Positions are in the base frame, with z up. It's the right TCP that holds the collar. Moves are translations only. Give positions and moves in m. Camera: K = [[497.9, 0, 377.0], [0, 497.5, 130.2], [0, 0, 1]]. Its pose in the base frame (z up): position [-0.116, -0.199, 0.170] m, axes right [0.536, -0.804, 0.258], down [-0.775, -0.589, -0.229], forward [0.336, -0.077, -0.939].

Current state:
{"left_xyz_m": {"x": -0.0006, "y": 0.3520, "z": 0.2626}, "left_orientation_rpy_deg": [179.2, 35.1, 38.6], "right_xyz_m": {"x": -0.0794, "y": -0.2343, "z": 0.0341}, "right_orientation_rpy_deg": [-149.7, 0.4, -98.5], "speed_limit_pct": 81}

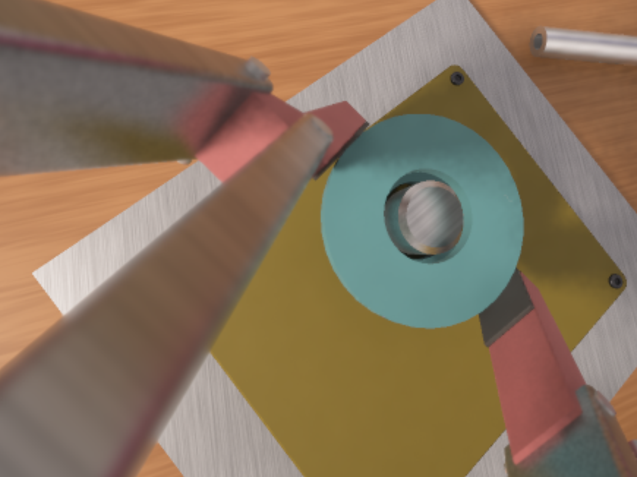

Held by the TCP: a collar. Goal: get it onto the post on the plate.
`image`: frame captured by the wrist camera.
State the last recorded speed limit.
81%
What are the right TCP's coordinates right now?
{"x": -0.0794, "y": -0.2343, "z": 0.0341}
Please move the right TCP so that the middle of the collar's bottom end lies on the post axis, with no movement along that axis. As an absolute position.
{"x": -0.0749, "y": -0.2397, "z": 0.0341}
